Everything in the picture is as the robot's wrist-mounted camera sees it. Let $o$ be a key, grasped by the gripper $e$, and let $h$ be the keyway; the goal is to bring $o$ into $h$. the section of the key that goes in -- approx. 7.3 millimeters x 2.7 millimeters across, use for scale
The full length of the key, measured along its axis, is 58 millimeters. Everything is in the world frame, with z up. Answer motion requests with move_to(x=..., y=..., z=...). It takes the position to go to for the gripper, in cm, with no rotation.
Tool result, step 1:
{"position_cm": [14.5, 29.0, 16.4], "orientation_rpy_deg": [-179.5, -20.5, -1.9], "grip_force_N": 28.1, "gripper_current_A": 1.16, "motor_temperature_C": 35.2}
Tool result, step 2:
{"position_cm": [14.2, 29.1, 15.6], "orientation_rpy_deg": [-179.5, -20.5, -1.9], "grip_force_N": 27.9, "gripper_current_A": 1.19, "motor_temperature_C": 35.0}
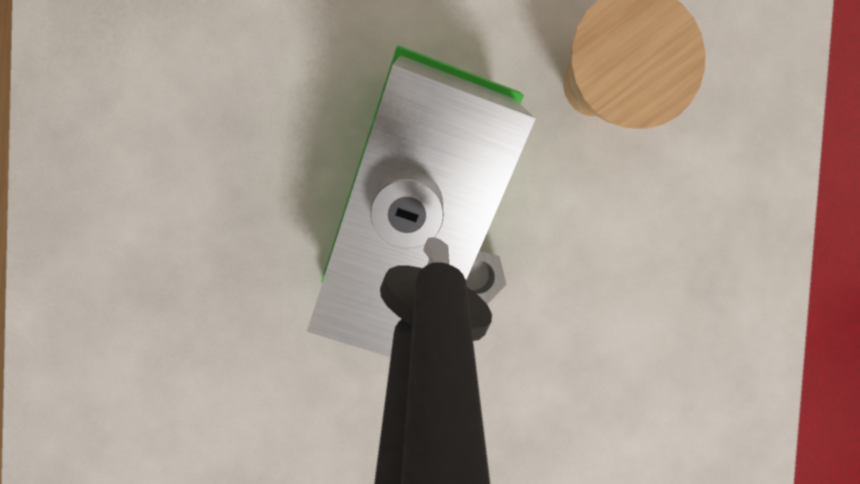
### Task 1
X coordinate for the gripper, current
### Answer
14.2 cm
